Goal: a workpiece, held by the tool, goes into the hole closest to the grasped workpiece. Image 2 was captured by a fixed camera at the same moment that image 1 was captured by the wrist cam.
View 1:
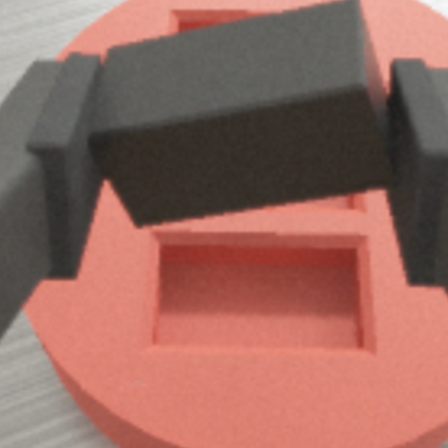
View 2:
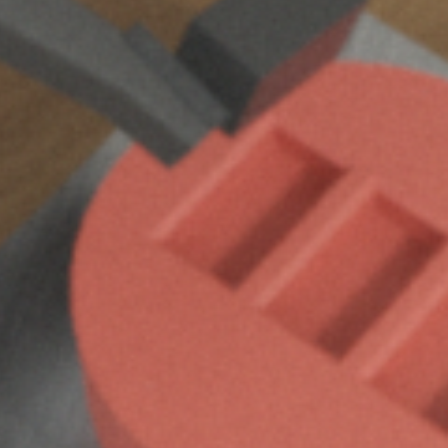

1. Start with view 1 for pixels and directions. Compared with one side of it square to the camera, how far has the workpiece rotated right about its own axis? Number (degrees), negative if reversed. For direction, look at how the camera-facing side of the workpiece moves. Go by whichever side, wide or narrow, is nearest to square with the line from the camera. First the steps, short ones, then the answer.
Across its lower end, its midline runs from (149, 181) to (388, 140)
Square to the camera, that would run from (150, 210) to (379, 112)
So it's rolled about 19° left
Answer: -19

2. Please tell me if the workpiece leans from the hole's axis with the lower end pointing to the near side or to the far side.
Near side

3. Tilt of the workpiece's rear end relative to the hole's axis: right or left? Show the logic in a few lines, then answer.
Lower end at (265, 161)
20 mm back along its center line: (223, 64)
If it were straight, that would be at (269, 85)
The difference has a component of 48.1 px left
At about 7.59 px/mm, that's 48.1 / 7.59 = 6.3 mm
Its rear end leans asin(6.3 / 20) = 18° that way, so its lower end points right
Answer: Left
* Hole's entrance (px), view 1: (258, 291)
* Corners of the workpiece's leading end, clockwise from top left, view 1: (156, 138), (384, 97), (393, 187), (141, 227)
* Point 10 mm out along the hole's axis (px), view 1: (259, 270)
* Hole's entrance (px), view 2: (253, 199)
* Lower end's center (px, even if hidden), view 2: (250, 70)
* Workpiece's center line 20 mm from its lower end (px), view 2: (283, 5)
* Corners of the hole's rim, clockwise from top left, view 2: (274, 118), (344, 164), (232, 282), (161, 235)
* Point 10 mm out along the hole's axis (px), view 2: (252, 173)
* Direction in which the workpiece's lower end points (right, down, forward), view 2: [-0.34, 0.63, 0.70]
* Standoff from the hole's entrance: 47.6 mm
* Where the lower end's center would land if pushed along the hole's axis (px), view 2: (257, 201)
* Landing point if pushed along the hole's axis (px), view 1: (258, 285)
